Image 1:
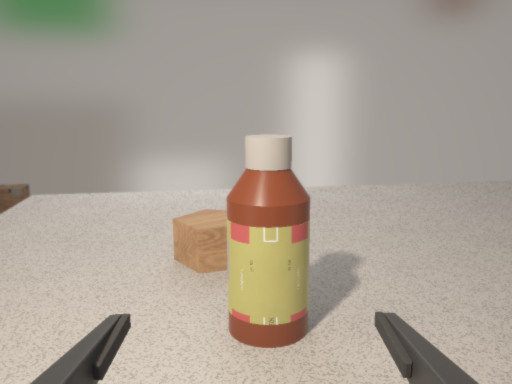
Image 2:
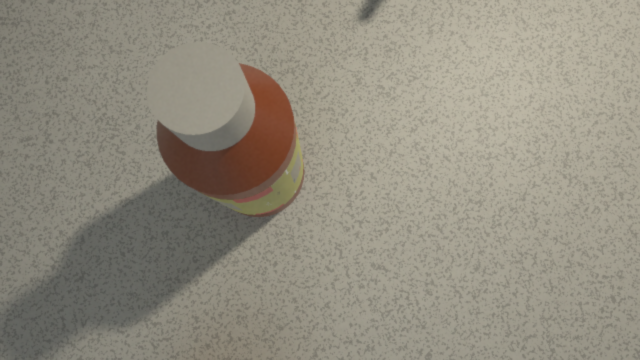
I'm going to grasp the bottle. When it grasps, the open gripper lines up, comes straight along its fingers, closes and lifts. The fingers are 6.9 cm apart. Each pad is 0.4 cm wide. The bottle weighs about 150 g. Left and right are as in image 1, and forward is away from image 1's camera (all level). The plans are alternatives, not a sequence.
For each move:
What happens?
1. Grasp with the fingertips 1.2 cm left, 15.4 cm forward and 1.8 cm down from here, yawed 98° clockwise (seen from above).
It slips out as the fingers close.
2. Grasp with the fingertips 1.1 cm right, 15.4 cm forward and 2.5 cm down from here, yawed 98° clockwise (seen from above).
It's held firmly, and lifts cleanly.
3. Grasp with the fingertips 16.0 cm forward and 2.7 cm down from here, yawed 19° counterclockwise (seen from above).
It's held firmly, and lifts cleanly.
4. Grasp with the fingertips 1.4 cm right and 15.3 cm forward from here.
It's held firmly, and lifts cleanly.
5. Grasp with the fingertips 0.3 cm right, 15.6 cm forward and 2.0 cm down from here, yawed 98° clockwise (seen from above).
It's held firmly, and lifts cleanly.
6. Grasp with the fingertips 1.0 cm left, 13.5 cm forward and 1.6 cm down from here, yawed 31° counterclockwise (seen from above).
A finger hits the bottle on the way in.
